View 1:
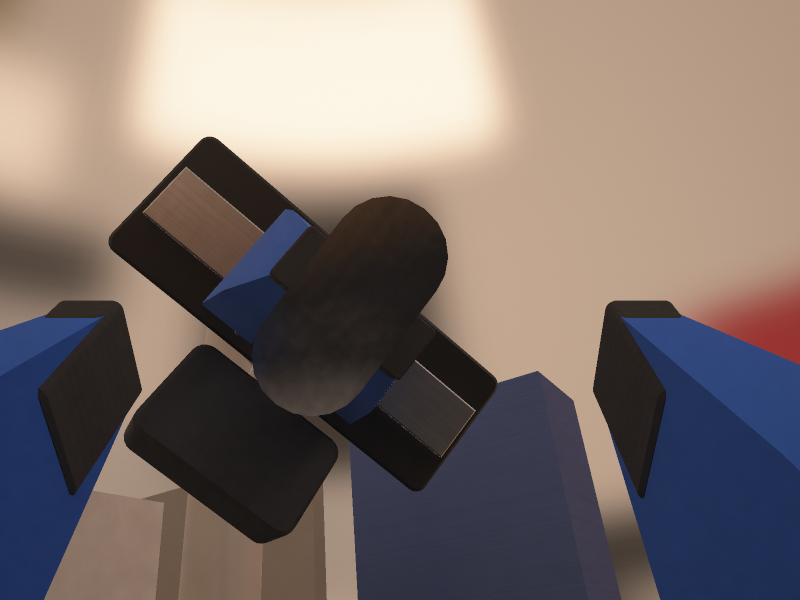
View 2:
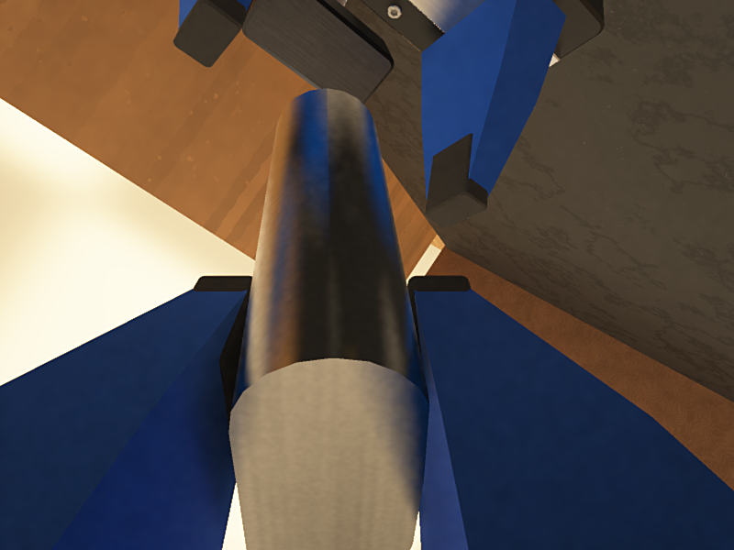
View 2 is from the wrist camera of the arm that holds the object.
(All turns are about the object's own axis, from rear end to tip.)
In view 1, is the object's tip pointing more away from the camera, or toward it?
toward

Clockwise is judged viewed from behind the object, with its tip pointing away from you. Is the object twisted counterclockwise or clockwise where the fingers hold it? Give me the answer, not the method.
clockwise
